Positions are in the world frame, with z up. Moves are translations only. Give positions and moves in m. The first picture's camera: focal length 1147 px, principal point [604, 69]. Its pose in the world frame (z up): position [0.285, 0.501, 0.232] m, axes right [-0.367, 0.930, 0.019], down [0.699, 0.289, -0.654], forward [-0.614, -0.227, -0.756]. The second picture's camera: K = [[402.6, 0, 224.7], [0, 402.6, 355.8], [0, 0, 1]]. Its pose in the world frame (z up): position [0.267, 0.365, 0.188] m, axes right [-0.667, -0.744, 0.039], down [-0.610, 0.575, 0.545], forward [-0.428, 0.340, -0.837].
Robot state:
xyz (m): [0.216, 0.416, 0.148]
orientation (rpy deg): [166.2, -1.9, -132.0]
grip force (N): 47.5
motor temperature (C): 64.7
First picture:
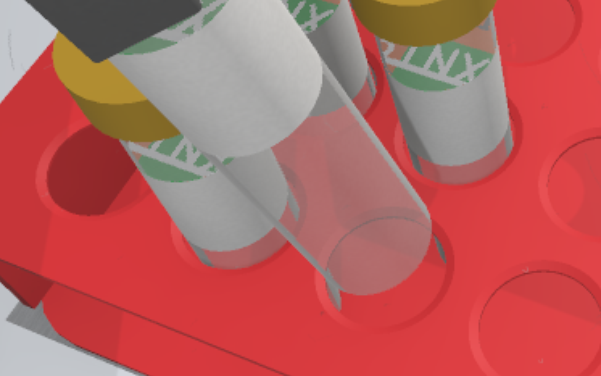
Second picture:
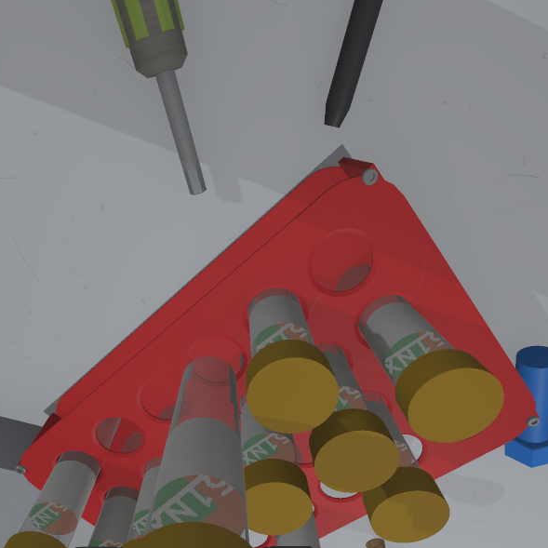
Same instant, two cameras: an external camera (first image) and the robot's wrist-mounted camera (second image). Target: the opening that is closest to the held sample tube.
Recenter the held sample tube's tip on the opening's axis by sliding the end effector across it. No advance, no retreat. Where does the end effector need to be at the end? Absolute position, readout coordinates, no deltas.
[0.215, 0.414, 0.148]

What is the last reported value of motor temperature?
64.7 C
